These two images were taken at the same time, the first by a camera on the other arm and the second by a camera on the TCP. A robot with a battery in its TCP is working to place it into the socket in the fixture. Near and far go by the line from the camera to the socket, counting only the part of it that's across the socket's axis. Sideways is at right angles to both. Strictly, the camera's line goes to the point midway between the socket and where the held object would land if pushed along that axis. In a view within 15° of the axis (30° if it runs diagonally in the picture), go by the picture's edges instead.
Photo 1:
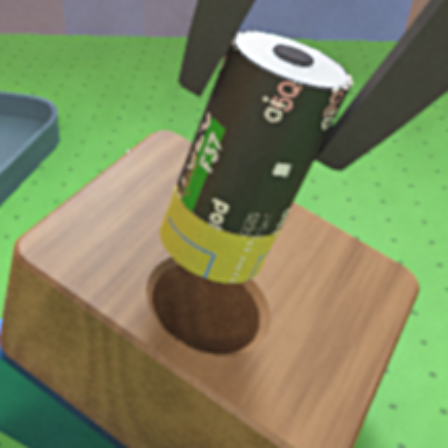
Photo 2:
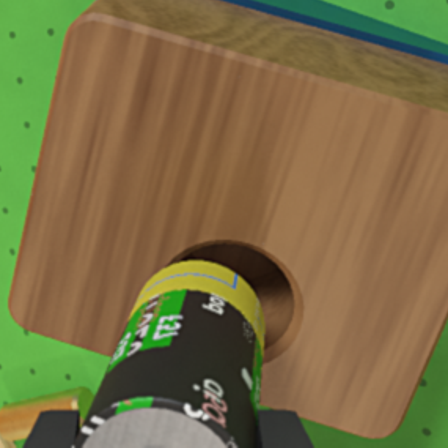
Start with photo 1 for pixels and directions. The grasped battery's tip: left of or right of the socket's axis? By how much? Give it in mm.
left, 5.2 mm
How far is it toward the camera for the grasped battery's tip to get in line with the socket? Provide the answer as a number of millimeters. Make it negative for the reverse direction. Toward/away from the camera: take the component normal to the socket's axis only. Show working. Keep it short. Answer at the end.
Photo 1: tip at (210, 246), socket at (208, 301)
Photo 2: tip at (198, 322), socket at (228, 306)
Let g be the gap along the axis, d the offset away from photo 1's camera, and s the offset to the right in photo 1
s ≈ -5.2 mm
In photo 1 it looks 11.8 mm out along the axis: 0.69 g + 0.73 d + 0.02 s = 11.8
In photo 2 it looks 4.1 mm out along the axis: 0.56 g - 0.83 d - 0.02 s = 4.1
Solving: g = 13.0 mm, d = 4.0 mm
=> +4.0
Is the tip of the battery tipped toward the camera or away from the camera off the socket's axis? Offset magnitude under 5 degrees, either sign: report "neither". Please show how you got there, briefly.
If it were straight, the battery would be seen about 47° from end-on
It's seen about 57° from end-on
Its back end leans 57 - 47 = 10° away from the camera, so its tip points toward the camera
=> toward
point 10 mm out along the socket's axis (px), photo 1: (221, 275)
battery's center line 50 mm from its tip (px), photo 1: (291, 58)
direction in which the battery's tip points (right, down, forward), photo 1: [-0.27, 0.81, 0.52]
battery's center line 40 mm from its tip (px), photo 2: (168, 444)
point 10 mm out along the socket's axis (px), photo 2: (224, 334)
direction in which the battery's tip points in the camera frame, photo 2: [0.15, -0.14, 0.98]
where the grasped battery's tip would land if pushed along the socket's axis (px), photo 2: (205, 286)
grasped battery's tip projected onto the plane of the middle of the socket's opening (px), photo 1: (194, 281)
